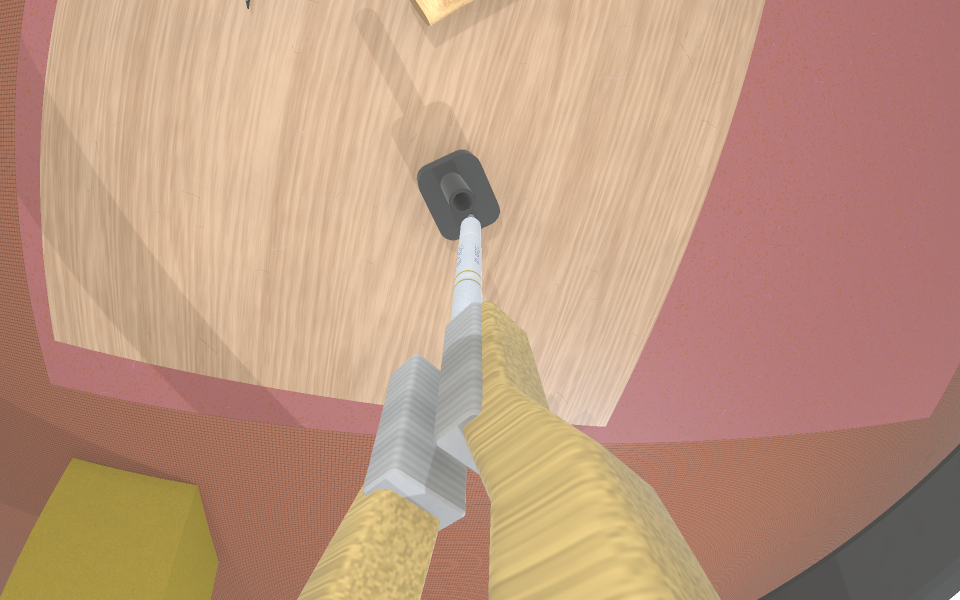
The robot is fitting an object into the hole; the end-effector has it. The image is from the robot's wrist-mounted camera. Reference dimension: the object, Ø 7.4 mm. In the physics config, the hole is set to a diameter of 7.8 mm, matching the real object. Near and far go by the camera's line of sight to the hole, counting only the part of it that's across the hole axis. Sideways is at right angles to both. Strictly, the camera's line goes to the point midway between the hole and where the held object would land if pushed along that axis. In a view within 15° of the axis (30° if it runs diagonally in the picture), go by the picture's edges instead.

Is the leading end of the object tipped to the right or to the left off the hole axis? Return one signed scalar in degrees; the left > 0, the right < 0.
-9
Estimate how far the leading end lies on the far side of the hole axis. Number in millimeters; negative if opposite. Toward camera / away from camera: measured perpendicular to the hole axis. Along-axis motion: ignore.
3
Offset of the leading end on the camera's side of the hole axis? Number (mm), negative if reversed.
-3
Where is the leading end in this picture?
(471, 213)
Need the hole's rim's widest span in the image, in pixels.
19
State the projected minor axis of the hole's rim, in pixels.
18
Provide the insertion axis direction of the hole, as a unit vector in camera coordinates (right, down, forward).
[-0.17, -0.44, 0.88]
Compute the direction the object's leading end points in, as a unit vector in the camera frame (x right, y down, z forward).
[0.00, -0.44, 0.90]
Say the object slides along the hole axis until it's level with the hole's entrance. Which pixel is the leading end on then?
(467, 207)
